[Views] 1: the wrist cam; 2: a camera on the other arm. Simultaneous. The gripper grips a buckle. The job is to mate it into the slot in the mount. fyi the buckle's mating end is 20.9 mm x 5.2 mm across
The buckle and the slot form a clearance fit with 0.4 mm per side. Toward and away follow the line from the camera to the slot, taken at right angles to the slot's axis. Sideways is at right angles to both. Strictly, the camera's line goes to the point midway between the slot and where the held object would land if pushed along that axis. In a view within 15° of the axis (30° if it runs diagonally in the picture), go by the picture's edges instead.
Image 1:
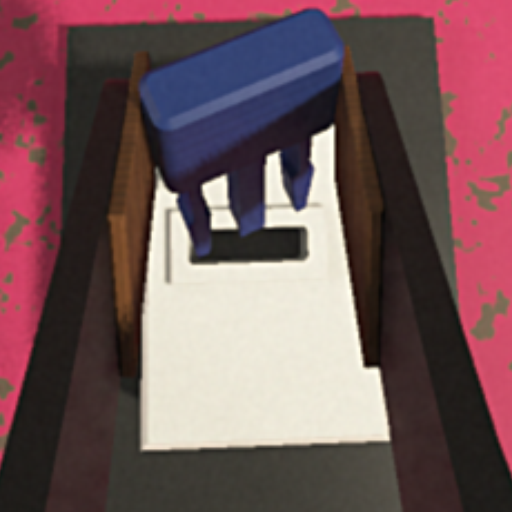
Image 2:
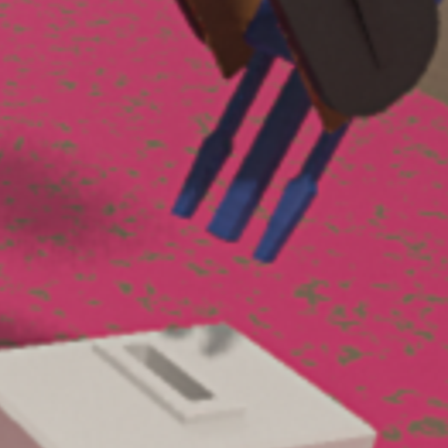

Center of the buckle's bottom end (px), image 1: [246, 217]
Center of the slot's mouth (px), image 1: [248, 245]
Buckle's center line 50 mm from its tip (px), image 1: [243, 67]
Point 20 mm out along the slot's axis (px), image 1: [248, 246]
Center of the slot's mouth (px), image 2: [168, 371]
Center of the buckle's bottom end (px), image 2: [220, 238]
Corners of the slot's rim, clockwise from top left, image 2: [119, 345], [147, 342], [219, 398], [190, 402]
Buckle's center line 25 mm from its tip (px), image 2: [295, 100]
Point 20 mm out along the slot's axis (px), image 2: [193, 267]
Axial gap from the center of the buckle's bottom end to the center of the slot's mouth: 25.0 mm
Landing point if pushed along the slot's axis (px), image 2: [188, 368]
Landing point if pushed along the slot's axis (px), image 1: [246, 219]
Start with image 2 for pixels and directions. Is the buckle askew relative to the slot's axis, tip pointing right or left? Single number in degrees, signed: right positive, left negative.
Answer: -14
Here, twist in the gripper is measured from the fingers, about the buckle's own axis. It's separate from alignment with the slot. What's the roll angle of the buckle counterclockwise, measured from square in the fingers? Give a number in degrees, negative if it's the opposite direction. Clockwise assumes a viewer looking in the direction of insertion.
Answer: 23
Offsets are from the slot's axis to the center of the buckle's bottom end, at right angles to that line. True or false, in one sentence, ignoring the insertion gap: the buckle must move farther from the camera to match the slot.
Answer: False, it must not move farther from the camera.
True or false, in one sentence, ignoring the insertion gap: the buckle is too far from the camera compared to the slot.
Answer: True, it is too far from the camera.
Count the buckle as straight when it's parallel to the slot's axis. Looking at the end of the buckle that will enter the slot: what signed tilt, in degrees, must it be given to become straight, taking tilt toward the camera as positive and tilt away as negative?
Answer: -13°
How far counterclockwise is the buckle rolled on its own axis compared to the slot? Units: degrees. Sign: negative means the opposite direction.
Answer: 23
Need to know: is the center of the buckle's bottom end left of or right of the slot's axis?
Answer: Right
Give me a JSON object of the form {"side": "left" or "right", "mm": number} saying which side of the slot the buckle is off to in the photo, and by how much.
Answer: {"side": "right", "mm": 3.2}
